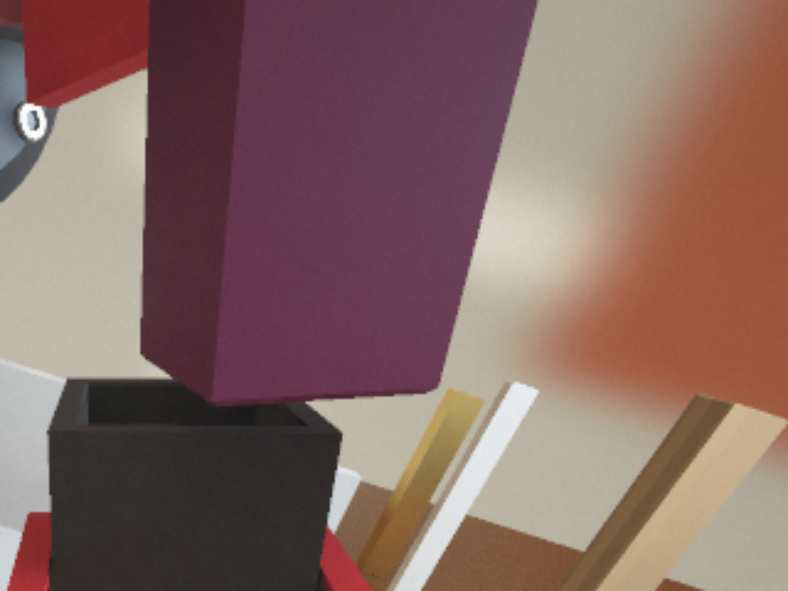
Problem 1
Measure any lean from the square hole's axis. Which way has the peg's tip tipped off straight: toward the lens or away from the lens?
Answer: Away from the lens, by 2.2°.
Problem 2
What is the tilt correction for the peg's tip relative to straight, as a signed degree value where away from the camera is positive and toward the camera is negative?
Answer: -2.2°
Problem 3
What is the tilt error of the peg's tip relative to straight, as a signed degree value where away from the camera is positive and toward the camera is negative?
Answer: +2.2°
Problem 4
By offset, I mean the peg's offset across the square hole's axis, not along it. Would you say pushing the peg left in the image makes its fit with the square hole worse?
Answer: No
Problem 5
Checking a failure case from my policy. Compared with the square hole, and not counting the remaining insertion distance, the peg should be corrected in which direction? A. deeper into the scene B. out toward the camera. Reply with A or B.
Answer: A
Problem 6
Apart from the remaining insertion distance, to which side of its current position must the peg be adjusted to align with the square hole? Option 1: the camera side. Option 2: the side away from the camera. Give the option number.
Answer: 2
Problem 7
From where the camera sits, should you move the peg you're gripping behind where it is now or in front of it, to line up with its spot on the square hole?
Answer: Behind
